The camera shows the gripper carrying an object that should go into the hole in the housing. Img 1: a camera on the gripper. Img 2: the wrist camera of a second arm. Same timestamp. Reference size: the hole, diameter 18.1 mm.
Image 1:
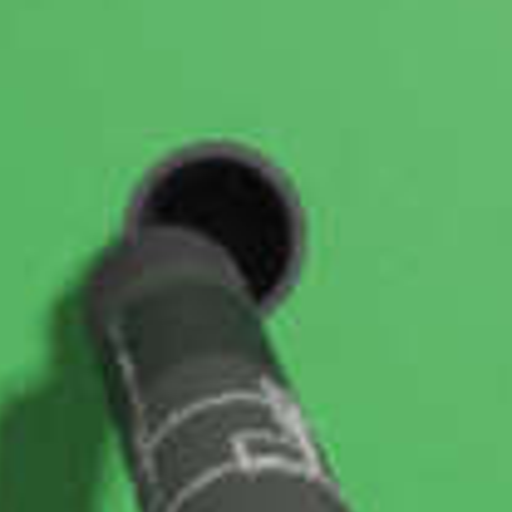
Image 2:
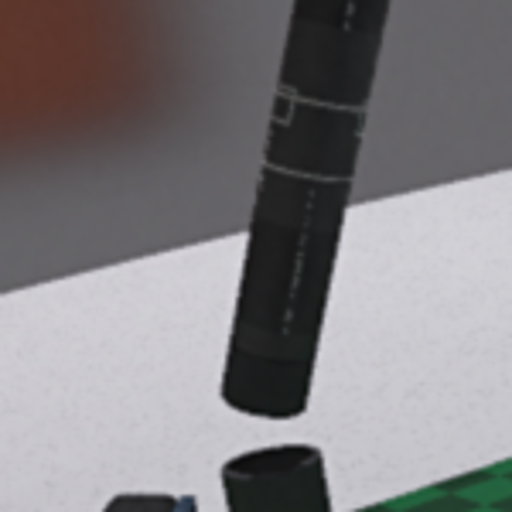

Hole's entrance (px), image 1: (213, 239)
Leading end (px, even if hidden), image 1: (162, 304)
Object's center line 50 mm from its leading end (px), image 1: (237, 503)
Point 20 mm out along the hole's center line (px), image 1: (206, 243)
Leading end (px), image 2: (262, 405)
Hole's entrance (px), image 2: (270, 459)
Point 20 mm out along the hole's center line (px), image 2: (253, 364)
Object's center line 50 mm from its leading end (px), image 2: (310, 154)
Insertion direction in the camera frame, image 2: [0.14, 0.96, 0.26]
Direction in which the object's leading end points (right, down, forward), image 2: [-0.21, 0.93, 0.29]
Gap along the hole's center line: 13 mm
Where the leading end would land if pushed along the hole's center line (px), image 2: (274, 470)
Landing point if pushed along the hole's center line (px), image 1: (169, 298)
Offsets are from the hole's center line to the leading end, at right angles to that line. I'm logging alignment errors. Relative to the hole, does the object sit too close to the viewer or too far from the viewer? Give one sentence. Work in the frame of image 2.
It sits too close to the viewer.
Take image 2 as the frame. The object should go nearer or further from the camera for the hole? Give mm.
Further, 8 mm.
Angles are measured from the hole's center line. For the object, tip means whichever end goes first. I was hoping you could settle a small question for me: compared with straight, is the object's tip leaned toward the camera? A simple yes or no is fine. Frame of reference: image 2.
No
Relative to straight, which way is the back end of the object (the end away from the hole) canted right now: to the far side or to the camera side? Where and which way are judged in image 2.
Camera side
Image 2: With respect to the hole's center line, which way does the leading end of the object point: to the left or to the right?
Left
